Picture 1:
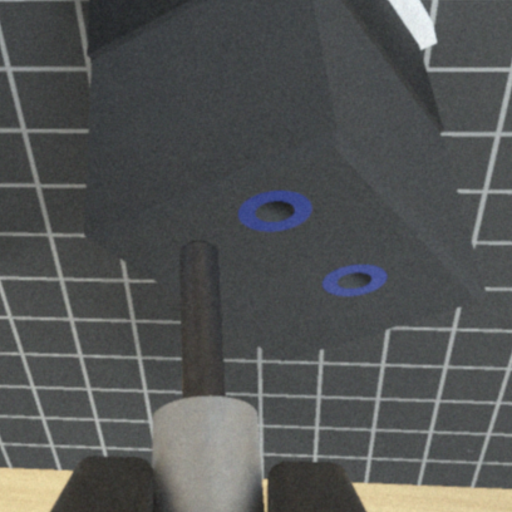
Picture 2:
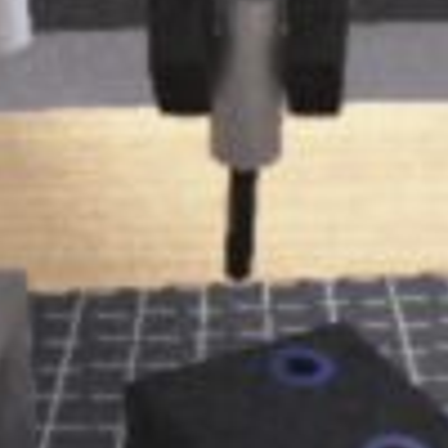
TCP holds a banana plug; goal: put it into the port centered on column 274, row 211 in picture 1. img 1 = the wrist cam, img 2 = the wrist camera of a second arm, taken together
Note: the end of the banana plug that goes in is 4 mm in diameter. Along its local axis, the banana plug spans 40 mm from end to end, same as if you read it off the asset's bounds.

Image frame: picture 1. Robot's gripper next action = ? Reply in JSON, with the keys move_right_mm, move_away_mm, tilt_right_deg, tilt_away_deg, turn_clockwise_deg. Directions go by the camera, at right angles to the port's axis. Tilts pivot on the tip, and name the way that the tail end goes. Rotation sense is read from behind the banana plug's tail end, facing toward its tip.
{"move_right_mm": 8.7, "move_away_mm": 8.0, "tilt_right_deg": 1, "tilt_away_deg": 2, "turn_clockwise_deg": 0}
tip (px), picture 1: (198, 247)
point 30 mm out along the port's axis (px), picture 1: (307, 478)
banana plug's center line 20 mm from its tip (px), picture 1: (205, 440)
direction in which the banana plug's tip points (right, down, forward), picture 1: [-0.04, -0.75, 0.65]
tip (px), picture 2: (238, 276)
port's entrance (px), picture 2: (301, 366)
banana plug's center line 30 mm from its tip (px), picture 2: (249, 66)
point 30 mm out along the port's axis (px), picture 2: (321, 165)
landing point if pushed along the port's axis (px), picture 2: (234, 330)
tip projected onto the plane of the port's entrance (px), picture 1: (194, 179)
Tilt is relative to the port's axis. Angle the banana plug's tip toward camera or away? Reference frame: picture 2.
away
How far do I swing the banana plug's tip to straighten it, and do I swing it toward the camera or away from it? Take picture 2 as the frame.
2°, away from the camera
